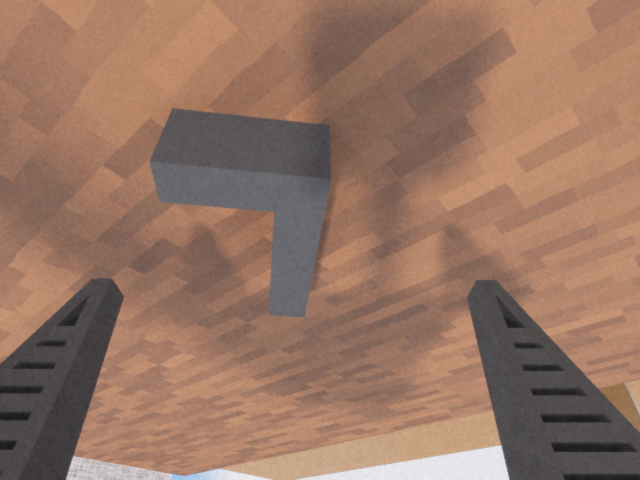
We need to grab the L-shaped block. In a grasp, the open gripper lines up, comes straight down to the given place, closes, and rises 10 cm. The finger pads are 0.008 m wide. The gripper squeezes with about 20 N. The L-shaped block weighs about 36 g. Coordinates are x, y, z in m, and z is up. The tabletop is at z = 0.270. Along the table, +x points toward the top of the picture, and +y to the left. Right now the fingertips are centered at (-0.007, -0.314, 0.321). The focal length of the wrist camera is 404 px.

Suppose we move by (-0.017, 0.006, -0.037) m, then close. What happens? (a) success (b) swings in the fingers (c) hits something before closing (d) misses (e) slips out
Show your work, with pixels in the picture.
Open fingertips: (155, 225) and (415, 226)
Their height above the table: 0.014 m
Way in: clear.
The fingers overlap it by 0.011 m from their tips.
Width at the pads: 0.015 m
Once gripped, the pads press on it head-on.
Weight: about 36 g
Center of mass: (275, 213), 0.008 m horizontally from the middle of where it's gripped
The pads can hold that.
Answer: a

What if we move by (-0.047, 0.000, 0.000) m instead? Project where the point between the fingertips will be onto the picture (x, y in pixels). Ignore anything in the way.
(301, 364)

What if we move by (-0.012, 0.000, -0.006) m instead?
(297, 293)

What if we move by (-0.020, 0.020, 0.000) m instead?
(228, 325)

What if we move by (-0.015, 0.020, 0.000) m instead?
(228, 317)
